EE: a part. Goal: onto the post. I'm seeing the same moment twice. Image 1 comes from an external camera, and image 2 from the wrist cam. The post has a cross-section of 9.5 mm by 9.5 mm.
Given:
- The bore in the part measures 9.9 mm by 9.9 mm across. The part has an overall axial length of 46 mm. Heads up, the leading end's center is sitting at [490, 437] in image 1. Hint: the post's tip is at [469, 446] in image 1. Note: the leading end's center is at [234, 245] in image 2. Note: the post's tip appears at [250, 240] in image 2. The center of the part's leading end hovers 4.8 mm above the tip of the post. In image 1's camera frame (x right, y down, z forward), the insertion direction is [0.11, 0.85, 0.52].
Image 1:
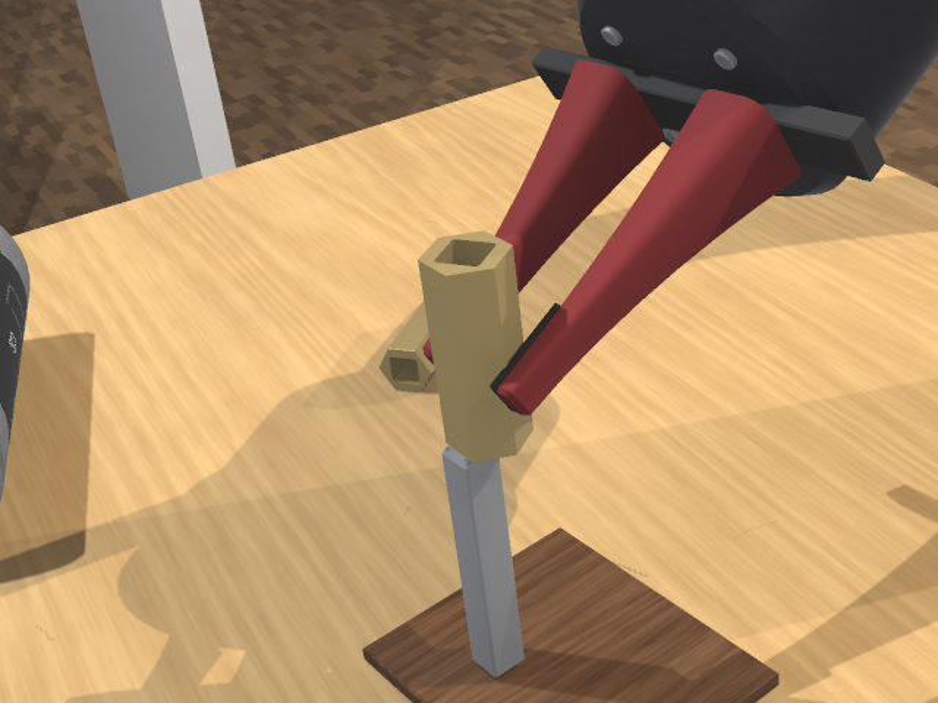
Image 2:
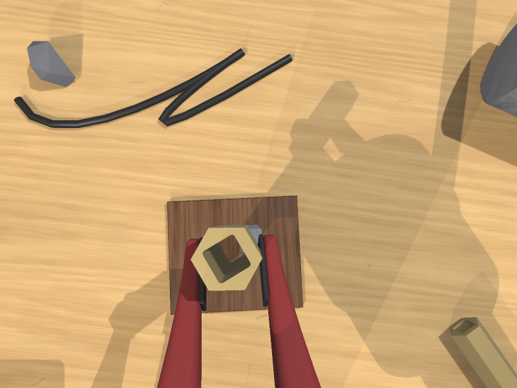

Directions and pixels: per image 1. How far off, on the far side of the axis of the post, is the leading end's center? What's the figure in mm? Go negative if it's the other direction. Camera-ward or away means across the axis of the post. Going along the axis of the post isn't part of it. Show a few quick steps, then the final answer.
Leading end at [490, 437], post at [469, 446]
Gap along the axis ≈ 4.8 mm
Pushed straight on, it lands at [492, 455]
Its miss has a component of 12.1 px towards the camera
Scale that way ≈ 2.64 px/mm
Offset = 12.1 / 2.64 = 4.6 mm
Answer: -4.6
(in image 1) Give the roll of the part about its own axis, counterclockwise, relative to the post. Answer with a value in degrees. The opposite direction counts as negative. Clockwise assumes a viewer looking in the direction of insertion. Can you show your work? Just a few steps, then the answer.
Across its leading end, its midline runs from [455, 431] to [525, 443]
Matched to the post, that would run from [466, 422] to [514, 452]
So it's rolled about 28° counterclockwise
Answer: +28
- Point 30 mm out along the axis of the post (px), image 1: [453, 330]
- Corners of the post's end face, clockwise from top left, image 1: [444, 446], [472, 431], [493, 445], [466, 461]
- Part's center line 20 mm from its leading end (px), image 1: [479, 360]
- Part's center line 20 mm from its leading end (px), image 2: [231, 250]
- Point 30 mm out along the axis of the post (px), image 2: [250, 247]
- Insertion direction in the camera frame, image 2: [-0.02, 0.06, 1.00]
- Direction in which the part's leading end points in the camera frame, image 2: [-0.02, 0.07, 1.00]
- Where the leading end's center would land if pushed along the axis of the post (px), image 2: [235, 244]
